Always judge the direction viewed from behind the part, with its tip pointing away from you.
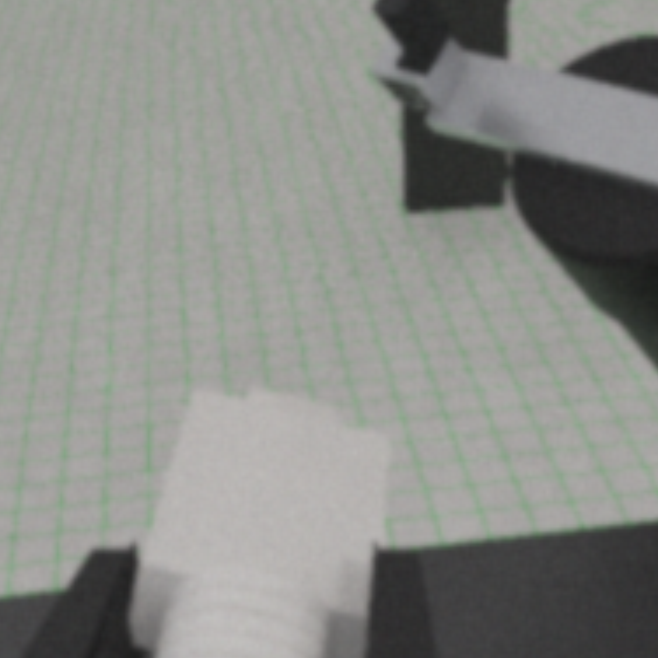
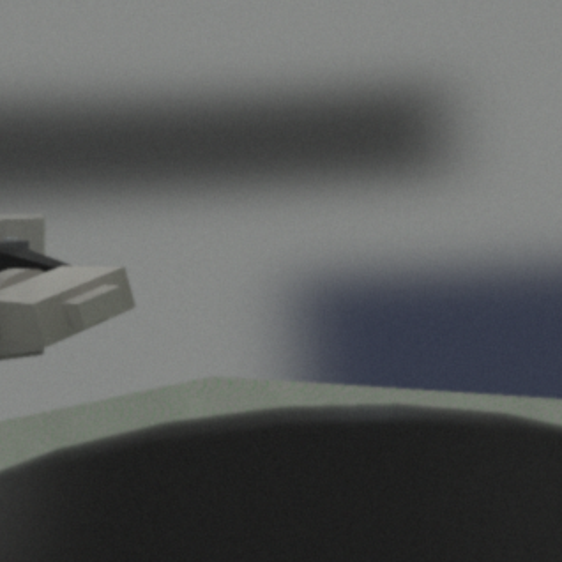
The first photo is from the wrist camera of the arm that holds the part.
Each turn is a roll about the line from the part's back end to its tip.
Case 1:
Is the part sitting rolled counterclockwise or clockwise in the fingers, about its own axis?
Clockwise
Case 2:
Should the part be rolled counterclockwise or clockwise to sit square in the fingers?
Counterclockwise
